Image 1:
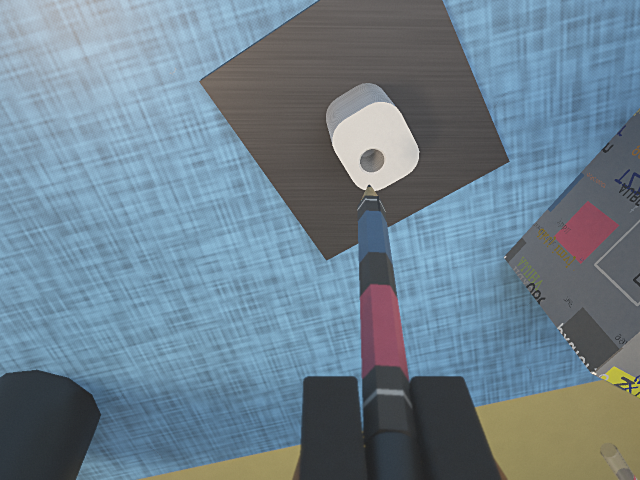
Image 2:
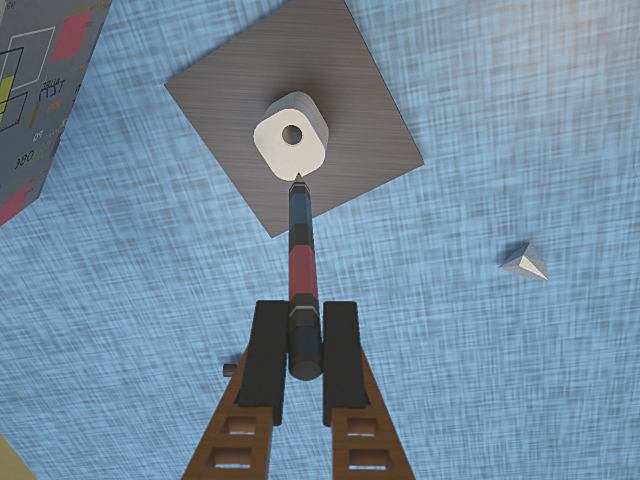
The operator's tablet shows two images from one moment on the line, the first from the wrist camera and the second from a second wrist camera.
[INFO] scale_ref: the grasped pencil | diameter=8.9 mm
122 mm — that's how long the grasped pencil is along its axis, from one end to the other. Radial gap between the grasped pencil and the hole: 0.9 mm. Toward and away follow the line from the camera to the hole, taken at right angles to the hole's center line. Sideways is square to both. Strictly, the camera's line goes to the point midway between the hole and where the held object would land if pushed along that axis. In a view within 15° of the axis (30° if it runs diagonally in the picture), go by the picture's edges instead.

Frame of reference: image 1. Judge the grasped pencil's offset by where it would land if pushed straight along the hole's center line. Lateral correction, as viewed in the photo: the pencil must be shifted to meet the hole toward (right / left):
Right
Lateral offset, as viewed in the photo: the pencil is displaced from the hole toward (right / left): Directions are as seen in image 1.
Left
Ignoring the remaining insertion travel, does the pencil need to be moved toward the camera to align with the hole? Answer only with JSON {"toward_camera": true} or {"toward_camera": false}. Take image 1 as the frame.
{"toward_camera": false}
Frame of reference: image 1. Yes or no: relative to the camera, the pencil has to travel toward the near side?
No
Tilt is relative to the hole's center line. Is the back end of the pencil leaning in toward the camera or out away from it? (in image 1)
toward
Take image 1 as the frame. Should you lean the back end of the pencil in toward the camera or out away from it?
away
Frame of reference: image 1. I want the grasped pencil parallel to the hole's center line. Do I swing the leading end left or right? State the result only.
left
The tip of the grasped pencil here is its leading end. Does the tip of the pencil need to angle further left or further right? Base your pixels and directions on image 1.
Further left
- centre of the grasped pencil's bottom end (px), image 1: [369, 185]
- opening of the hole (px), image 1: [372, 161]
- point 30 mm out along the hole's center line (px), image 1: [385, 189]
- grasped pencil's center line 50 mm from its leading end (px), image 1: [375, 256]
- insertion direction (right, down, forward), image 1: [-0.06, -0.49, 0.87]
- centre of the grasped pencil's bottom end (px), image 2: [298, 173]
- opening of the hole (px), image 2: [291, 135]
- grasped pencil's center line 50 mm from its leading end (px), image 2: [300, 226]
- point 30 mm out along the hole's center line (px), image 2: [284, 155]
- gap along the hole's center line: 38.3 mm
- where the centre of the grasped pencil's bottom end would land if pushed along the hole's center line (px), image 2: [306, 145]
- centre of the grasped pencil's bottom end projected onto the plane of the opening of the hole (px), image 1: [355, 150]
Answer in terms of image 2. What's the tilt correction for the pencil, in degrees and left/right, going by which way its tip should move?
7° right
